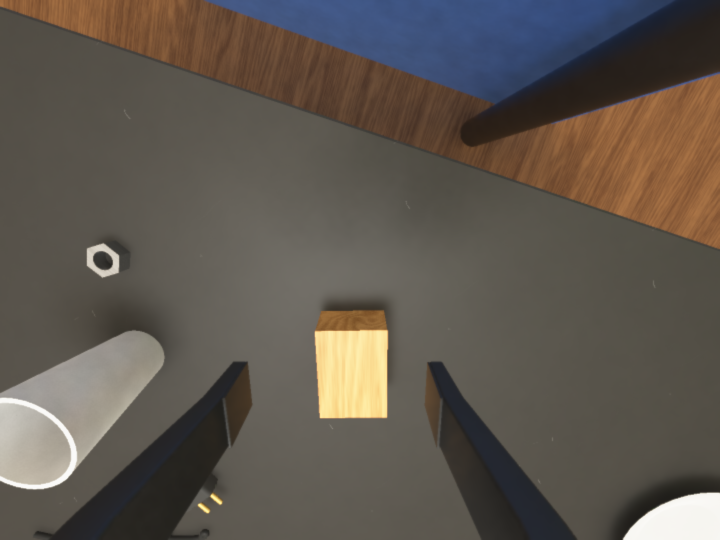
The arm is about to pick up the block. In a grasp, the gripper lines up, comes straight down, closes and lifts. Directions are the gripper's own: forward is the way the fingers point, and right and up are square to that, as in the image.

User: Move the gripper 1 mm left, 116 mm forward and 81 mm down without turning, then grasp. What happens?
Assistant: It's held firmly, and lifts cleanly.

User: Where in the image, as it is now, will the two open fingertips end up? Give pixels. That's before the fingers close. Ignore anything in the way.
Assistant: (304, 383) and (392, 383)

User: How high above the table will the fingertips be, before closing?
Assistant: 35 mm
